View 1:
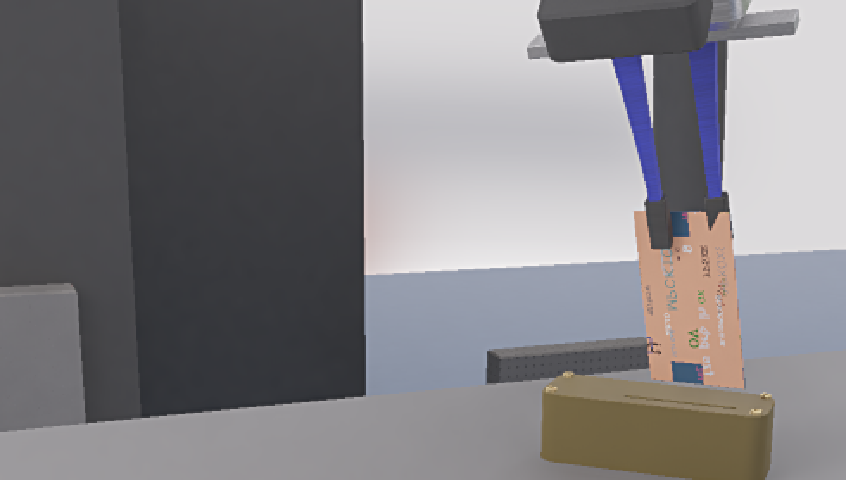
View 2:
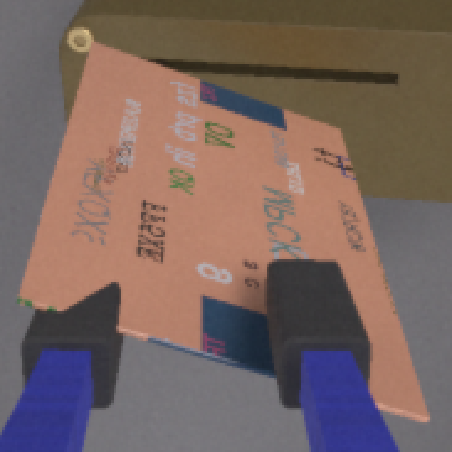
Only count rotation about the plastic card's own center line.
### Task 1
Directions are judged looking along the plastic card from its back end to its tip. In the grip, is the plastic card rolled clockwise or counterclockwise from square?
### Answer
Clockwise
